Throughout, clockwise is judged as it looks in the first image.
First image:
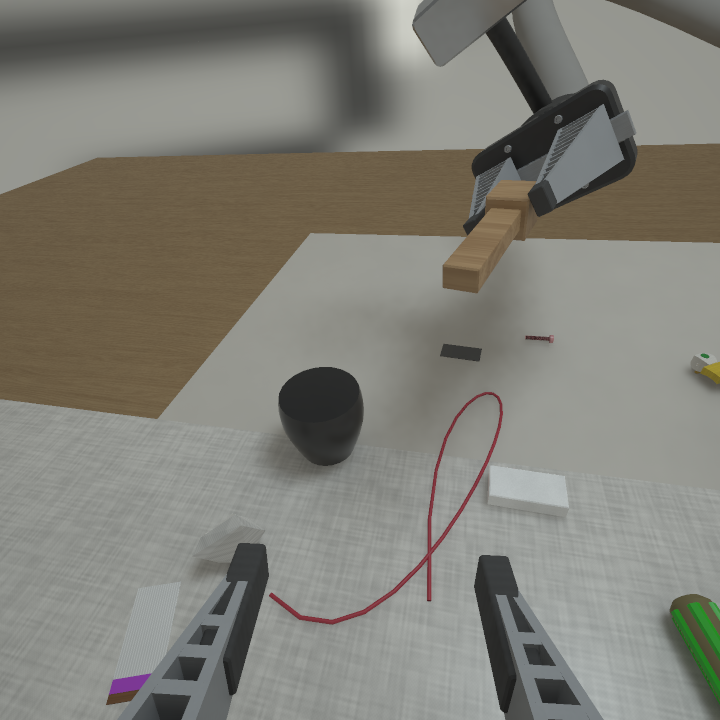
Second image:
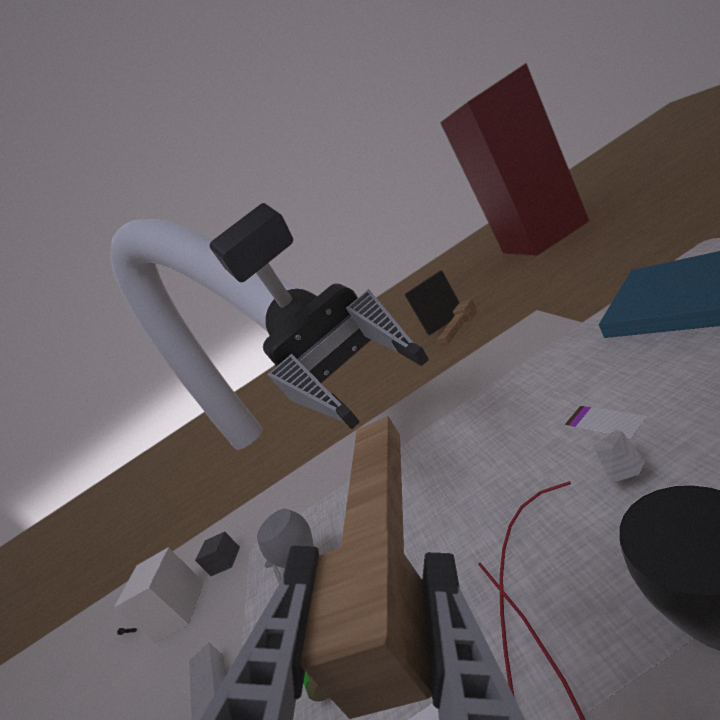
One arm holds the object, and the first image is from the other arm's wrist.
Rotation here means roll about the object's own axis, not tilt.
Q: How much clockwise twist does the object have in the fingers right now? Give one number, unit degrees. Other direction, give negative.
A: 30

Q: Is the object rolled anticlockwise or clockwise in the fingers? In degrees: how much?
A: 30° clockwise
